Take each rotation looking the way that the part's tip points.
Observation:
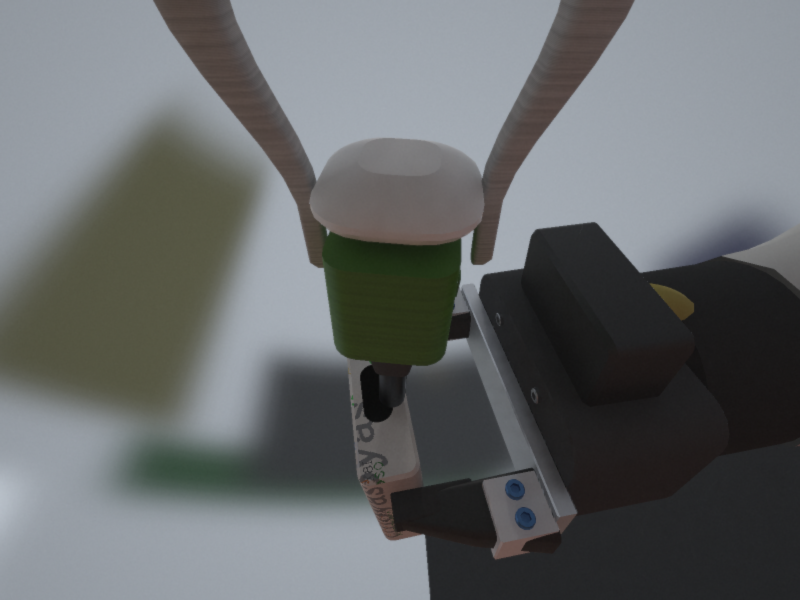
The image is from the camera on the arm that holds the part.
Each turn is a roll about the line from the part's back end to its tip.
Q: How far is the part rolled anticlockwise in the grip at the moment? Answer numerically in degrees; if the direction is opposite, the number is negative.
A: -6
